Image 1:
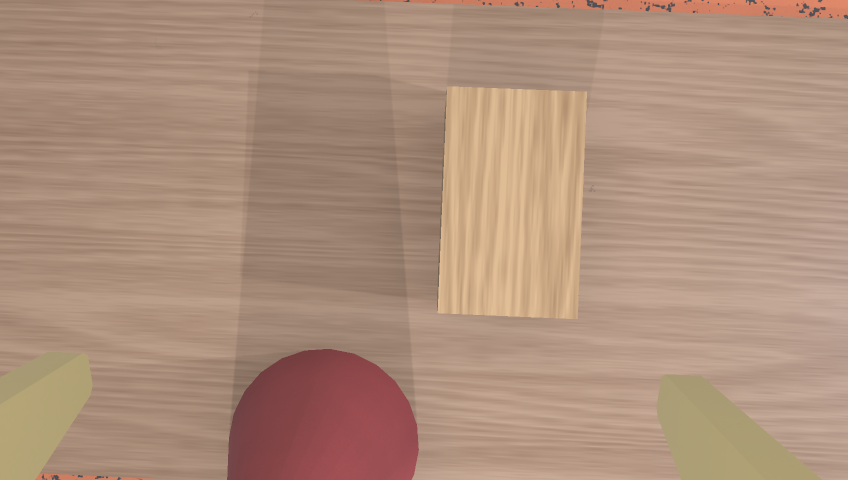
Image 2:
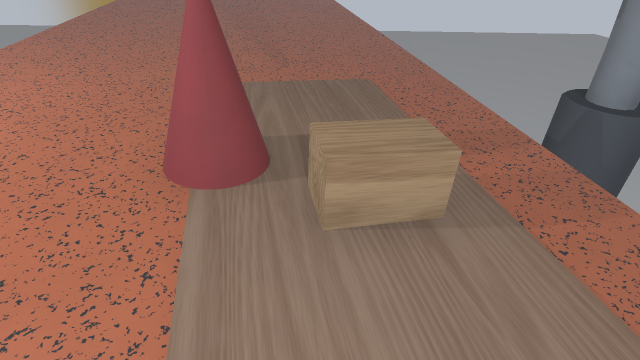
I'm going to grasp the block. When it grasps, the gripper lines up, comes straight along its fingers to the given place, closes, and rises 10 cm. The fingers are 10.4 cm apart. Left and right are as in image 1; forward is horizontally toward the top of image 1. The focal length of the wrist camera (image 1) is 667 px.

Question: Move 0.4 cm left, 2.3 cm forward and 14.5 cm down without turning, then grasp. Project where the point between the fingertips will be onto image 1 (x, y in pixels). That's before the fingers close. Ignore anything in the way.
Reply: (395, 248)

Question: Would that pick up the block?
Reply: No
